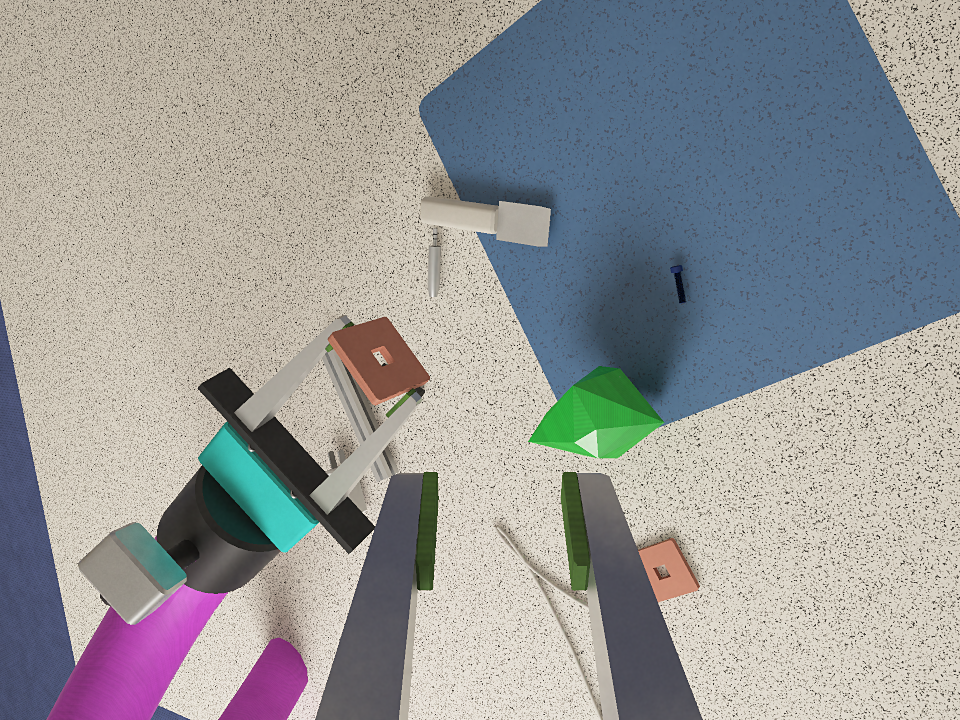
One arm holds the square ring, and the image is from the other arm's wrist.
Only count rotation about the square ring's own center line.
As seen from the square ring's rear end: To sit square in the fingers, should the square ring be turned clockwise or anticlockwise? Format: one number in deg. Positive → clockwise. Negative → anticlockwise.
11
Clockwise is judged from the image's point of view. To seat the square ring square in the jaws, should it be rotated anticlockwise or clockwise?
anticlockwise
